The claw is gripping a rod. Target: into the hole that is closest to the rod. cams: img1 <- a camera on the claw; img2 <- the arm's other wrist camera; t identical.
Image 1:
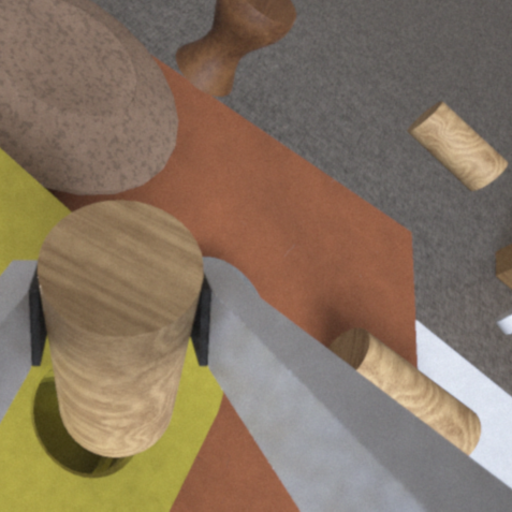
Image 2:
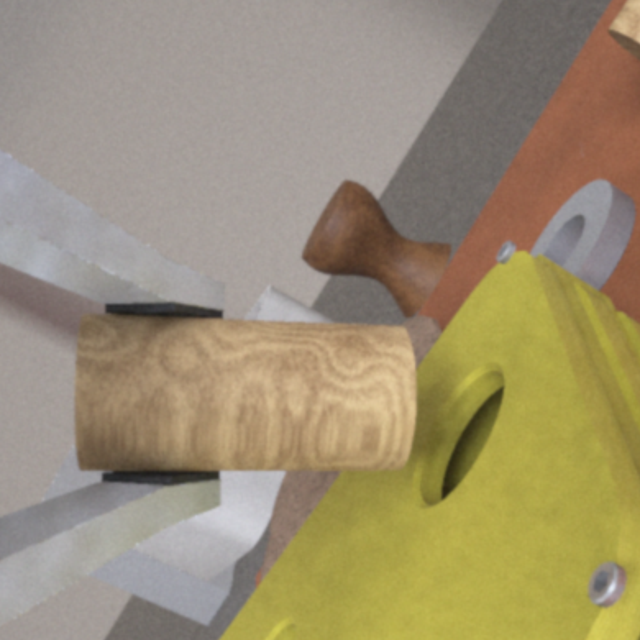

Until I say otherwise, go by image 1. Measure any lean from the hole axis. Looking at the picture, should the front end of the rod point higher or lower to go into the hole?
higher
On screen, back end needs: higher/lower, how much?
Lower, 4°
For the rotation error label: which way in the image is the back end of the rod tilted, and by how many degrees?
Left, 26°
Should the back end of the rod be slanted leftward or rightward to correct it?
It should be slanted rightward.
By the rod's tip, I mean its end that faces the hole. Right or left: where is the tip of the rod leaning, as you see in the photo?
right
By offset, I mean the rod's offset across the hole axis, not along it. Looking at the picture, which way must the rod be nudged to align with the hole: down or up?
Up
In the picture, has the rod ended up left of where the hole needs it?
No
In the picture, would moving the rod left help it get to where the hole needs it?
Yes
